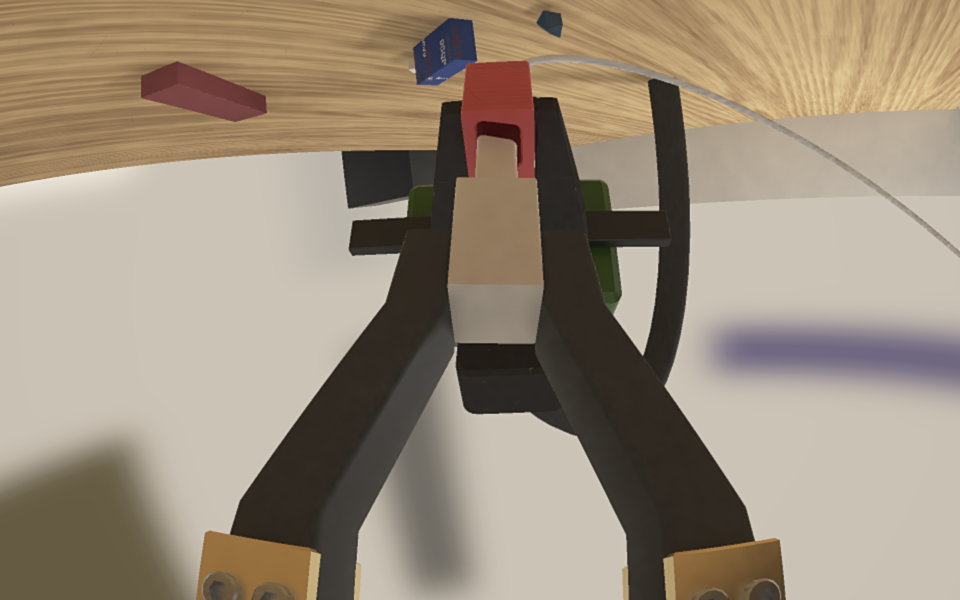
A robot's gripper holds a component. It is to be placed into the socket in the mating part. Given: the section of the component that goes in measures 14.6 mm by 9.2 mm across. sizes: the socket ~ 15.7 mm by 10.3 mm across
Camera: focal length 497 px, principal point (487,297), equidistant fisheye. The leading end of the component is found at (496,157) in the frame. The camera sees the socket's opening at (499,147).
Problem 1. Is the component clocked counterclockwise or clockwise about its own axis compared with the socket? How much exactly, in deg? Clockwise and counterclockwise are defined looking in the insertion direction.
4° clockwise
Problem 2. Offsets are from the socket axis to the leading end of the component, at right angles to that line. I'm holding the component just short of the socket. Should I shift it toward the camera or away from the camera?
I should shift it toward the camera.
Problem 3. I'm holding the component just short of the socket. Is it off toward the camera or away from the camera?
It's off away from the camera.
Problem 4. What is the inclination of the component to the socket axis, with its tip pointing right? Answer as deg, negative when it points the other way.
0
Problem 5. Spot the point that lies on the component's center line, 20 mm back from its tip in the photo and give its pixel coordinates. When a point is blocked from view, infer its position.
(496,216)
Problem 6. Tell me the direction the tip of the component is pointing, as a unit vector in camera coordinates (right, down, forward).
[0.02, -0.83, 0.56]
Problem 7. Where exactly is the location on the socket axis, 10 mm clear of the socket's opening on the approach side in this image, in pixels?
(499,174)
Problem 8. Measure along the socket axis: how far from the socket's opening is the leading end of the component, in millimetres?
1.2 mm
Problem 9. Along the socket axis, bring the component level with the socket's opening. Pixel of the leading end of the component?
(496,154)
